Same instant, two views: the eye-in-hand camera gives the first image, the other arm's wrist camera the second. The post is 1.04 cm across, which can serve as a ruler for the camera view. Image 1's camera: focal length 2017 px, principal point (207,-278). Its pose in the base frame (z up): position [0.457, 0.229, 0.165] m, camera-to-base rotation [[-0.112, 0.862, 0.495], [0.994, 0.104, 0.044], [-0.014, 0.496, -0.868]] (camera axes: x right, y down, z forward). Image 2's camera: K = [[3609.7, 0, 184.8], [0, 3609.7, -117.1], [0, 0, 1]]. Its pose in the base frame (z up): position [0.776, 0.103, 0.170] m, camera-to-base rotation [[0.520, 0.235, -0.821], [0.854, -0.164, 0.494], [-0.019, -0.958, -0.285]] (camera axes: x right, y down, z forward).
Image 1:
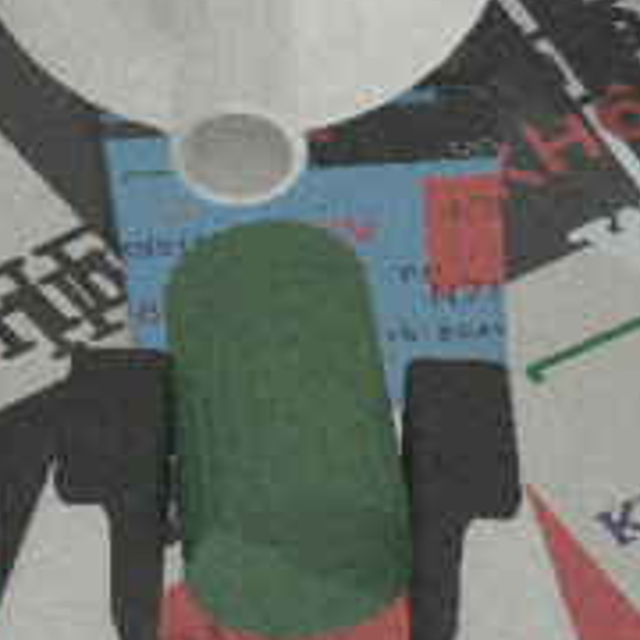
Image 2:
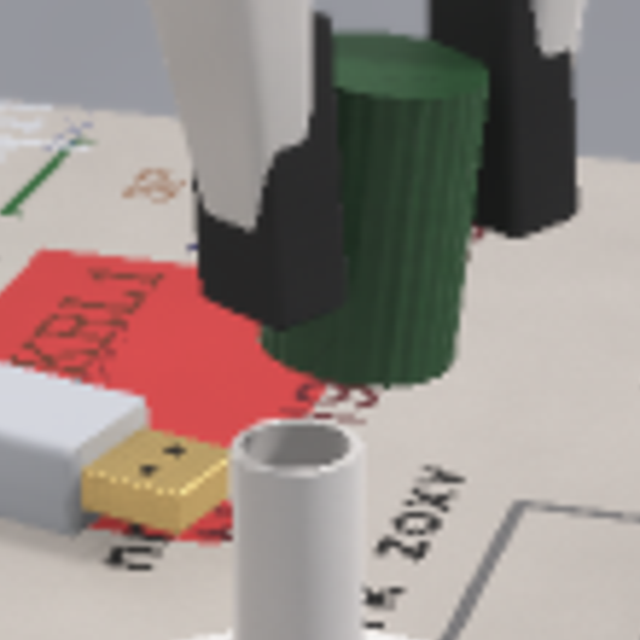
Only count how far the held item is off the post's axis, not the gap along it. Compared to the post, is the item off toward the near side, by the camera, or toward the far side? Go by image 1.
Toward the far side, 4.7 mm.

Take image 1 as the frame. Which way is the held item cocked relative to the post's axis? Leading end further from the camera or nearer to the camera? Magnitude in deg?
4° nearer

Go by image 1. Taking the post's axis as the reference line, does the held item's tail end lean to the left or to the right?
Right

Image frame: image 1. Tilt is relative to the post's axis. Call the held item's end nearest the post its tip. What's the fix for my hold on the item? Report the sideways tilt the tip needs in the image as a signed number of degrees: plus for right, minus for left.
5°
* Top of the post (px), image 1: (237,156)
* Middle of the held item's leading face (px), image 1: (265,291)
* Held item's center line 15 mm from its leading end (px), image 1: (288,465)
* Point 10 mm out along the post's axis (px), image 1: (237,251)
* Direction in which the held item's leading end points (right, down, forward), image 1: [-0.08, -0.55, 0.83]
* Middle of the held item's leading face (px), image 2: (356,346)
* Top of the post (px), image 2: (297,445)
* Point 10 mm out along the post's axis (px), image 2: (295,326)
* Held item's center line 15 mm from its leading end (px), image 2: (377,162)
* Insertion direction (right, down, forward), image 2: [0.02, 0.96, 0.29]
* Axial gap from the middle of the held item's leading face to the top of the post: 9.3 mm
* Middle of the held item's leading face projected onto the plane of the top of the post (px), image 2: (356,457)
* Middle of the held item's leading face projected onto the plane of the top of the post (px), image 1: (264,202)
